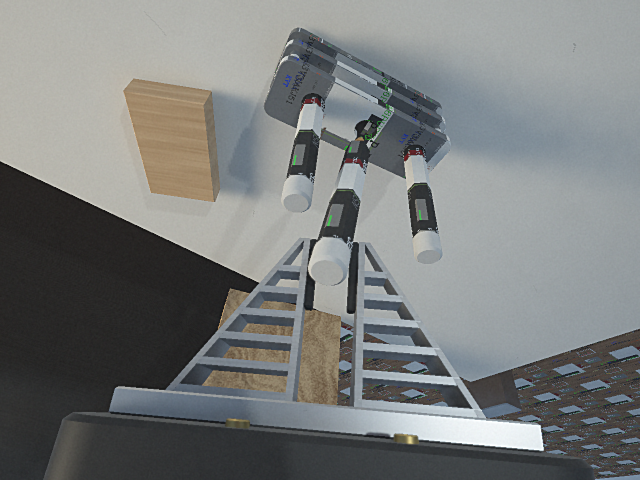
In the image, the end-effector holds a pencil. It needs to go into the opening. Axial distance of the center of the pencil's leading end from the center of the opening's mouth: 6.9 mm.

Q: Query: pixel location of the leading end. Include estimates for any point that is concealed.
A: (361, 137)
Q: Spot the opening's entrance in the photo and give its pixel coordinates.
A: (365, 130)
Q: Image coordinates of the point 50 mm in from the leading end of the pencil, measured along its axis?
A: (348, 186)
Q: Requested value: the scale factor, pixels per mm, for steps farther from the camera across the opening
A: 1.8
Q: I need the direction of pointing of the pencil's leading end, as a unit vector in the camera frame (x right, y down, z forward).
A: [0.18, -0.58, 0.79]
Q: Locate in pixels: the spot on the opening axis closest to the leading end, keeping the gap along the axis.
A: (365, 138)
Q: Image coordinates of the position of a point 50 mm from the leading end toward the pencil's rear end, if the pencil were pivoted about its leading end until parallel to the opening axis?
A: (360, 210)
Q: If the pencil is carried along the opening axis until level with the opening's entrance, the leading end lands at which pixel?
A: (361, 129)
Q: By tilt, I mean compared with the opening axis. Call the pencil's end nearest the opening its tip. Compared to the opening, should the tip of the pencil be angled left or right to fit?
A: Left.
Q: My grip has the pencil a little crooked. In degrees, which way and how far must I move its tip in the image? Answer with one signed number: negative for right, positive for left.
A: 5°
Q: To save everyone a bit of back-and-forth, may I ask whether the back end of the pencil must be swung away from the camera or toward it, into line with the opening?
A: Away
